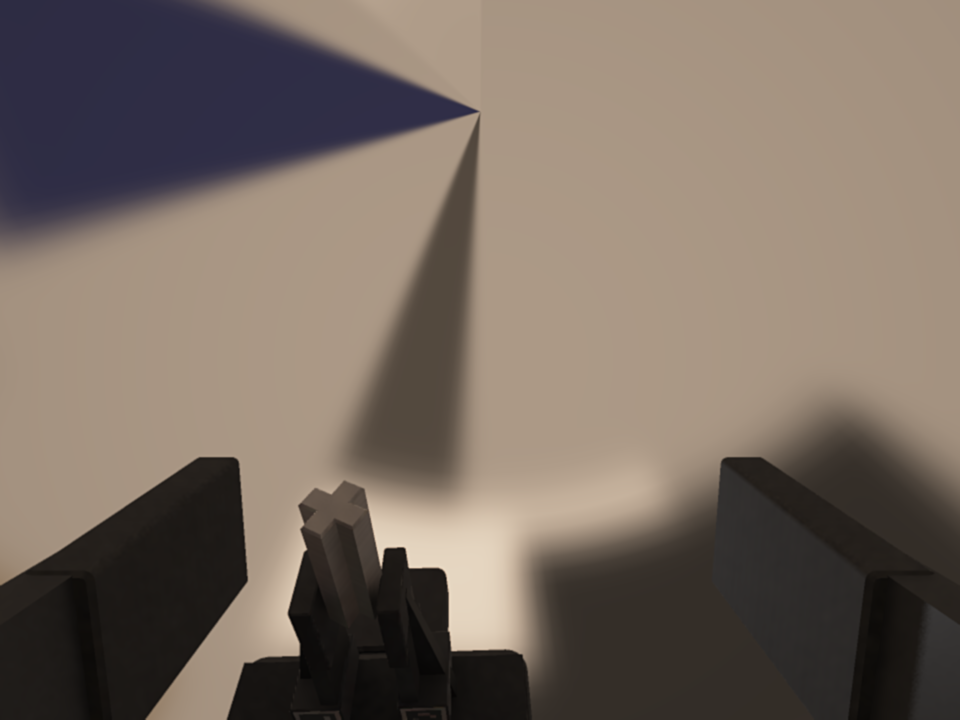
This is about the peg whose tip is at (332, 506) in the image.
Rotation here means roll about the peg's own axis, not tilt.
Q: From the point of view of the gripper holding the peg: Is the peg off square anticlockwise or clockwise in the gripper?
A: anticlockwise

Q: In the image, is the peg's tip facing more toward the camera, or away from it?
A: toward
